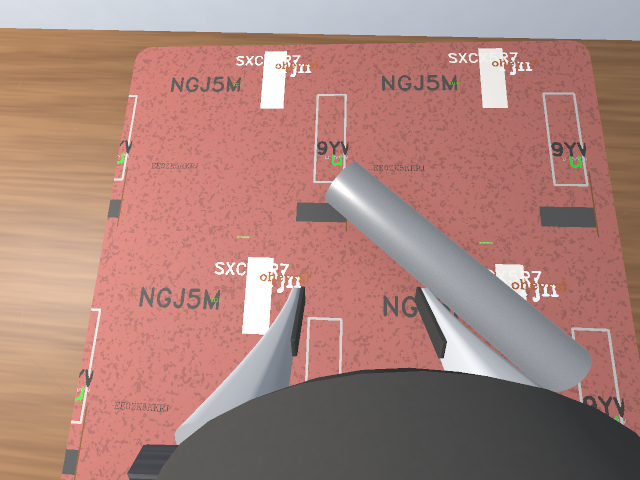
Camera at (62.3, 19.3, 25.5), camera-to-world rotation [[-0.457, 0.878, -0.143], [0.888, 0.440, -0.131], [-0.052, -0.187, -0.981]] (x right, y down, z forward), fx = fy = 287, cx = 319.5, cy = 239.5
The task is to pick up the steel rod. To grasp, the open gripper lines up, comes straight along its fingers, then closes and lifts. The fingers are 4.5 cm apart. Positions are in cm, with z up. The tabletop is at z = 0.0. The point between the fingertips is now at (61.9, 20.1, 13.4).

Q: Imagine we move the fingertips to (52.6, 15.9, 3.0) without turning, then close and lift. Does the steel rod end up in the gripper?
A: No.

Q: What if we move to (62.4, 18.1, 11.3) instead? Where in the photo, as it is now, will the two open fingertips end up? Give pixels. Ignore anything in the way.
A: (268, 284) and (360, 285)

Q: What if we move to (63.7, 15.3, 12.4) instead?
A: (197, 280) and (294, 281)

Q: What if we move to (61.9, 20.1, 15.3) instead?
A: (299, 293) and (430, 293)
